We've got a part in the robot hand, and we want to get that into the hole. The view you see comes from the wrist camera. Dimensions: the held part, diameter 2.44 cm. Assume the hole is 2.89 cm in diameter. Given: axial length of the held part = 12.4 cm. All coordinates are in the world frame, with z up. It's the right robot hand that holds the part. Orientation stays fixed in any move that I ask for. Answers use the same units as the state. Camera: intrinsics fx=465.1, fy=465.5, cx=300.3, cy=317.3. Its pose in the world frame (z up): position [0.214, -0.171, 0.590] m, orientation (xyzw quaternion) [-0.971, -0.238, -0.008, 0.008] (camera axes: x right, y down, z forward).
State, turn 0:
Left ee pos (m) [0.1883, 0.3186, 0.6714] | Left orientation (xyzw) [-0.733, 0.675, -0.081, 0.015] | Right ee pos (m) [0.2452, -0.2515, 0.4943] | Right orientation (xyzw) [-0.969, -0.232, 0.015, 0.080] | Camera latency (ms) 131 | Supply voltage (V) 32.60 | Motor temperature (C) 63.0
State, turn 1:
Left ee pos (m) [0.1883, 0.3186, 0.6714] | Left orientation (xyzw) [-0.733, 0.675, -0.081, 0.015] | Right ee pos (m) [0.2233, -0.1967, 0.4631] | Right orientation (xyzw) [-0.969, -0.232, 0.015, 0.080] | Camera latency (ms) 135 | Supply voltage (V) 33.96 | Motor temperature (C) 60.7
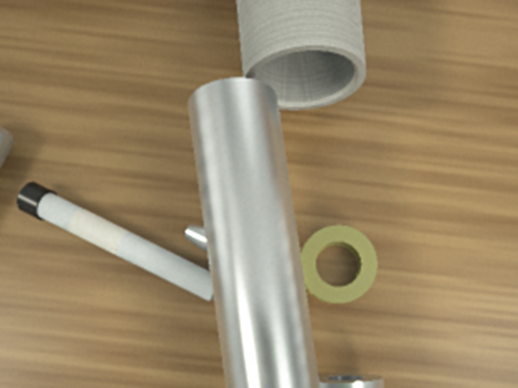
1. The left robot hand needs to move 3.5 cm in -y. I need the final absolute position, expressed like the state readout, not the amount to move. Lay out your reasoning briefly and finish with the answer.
Now at [0.1883, 0.3186, 0.6714]
Move by [0.0000, -0.0350, 0.0000]
x: 0.1883 + 0.0000 = 0.1883
y: 0.3186 - 0.0350 = 0.2836
z: 0.6714 + 0.0000 = 0.6714
=> [0.1883, 0.2836, 0.6714]

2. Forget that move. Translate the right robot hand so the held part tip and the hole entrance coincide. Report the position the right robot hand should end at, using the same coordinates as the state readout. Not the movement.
[0.2363, -0.1787, 0.4560]
